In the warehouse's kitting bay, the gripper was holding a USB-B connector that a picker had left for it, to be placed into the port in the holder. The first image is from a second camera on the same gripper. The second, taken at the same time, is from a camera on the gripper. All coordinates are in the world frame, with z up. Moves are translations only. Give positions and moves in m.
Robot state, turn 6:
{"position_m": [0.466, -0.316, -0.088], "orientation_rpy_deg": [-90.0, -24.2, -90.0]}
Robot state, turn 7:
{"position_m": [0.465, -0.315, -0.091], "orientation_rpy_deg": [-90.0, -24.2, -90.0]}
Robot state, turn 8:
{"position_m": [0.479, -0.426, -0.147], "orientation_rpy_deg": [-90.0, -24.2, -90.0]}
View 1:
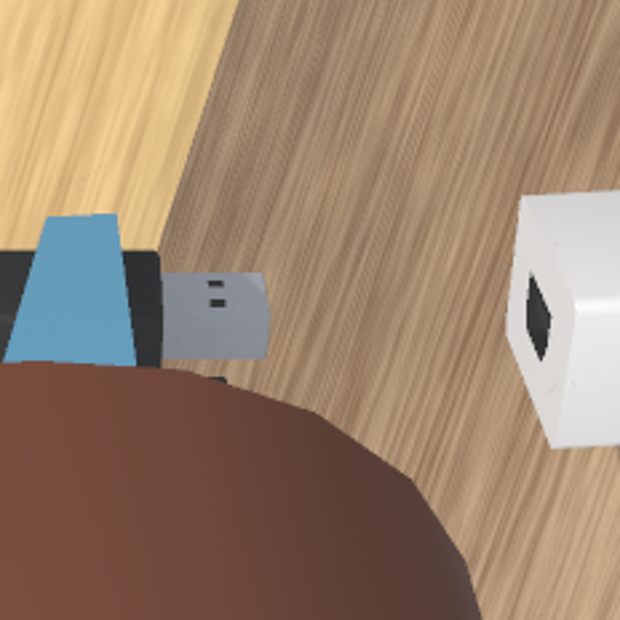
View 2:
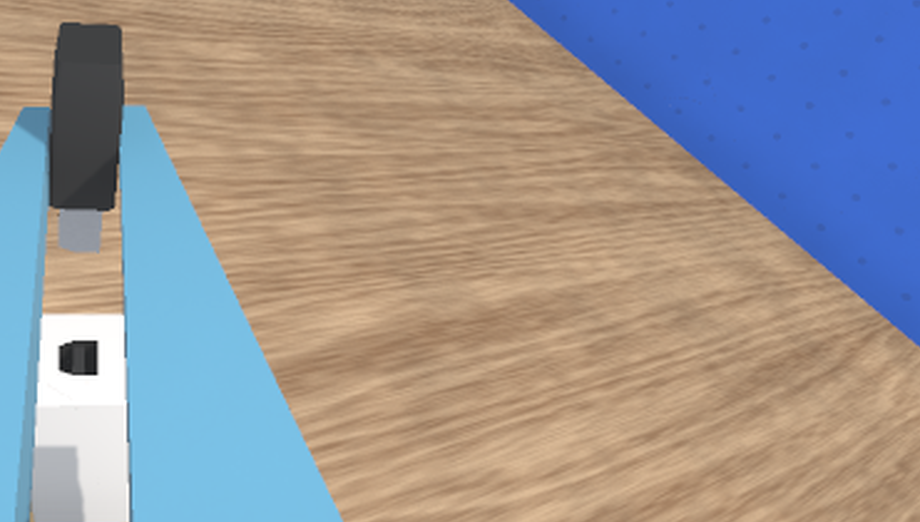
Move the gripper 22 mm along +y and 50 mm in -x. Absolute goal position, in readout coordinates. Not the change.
[0.429, -0.404, -0.147]
